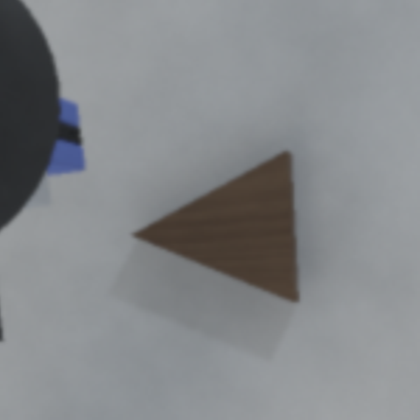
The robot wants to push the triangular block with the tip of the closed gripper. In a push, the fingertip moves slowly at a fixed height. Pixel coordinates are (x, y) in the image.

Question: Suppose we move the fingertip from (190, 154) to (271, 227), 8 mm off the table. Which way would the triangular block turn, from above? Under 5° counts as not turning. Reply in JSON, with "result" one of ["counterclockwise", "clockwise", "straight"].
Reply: {"result": "clockwise"}
